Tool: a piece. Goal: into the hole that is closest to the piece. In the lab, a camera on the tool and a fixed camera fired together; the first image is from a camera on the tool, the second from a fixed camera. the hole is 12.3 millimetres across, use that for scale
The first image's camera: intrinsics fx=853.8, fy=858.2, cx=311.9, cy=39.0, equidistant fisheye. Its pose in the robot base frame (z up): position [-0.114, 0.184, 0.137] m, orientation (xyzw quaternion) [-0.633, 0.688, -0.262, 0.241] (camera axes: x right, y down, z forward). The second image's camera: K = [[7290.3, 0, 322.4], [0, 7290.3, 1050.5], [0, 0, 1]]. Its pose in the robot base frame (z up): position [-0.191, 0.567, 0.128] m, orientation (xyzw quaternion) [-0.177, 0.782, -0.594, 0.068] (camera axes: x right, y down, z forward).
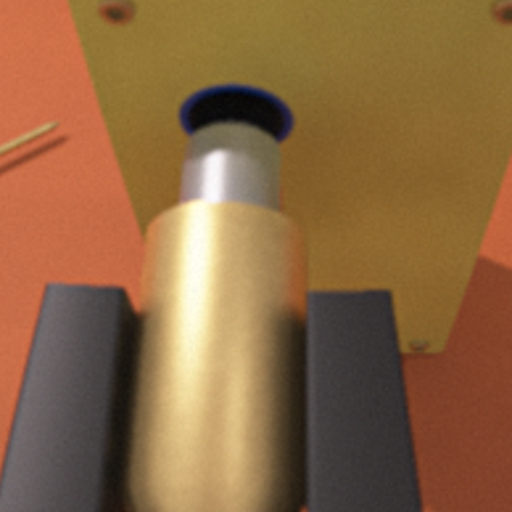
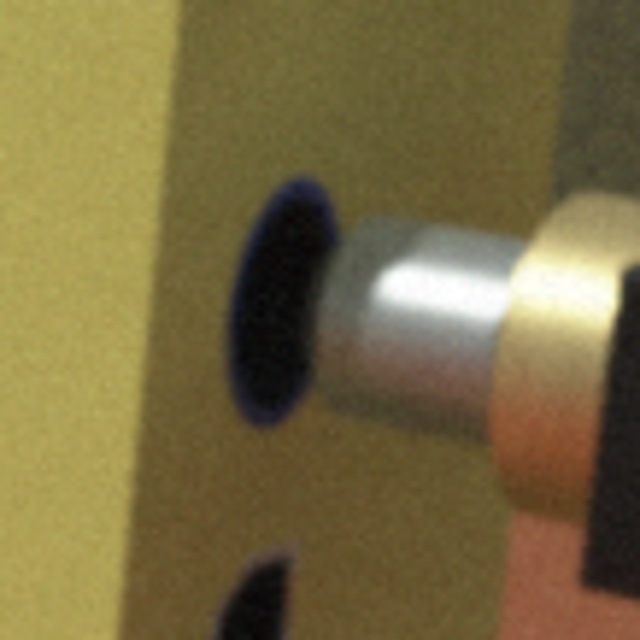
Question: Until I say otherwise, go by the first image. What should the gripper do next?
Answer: It's lined up and straight, so push it straight in.
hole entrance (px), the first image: (236, 120)
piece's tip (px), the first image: (233, 140)
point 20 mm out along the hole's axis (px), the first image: (227, 265)
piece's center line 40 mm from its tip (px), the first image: (215, 469)
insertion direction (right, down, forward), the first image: [0.00, -0.75, 0.67]
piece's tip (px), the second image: (333, 311)
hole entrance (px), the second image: (283, 303)
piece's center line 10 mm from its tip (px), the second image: (495, 343)
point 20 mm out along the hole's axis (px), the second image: (608, 366)
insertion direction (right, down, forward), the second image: [-0.90, -0.21, 0.39]
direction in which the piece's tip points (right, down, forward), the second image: [-0.90, -0.21, 0.39]
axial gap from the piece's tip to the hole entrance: 0.32 cm
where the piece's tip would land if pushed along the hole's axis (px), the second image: (283, 302)
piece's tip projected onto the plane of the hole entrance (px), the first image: (235, 119)
